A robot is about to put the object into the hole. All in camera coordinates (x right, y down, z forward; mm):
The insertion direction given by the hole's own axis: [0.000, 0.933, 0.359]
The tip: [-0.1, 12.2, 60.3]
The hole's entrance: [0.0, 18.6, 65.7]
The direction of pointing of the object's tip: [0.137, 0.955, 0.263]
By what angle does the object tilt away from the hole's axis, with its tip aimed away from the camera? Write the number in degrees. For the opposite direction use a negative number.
-6

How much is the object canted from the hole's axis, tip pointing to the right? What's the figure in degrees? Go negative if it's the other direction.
8

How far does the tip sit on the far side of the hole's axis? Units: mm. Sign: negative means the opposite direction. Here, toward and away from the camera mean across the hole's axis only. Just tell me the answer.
-3
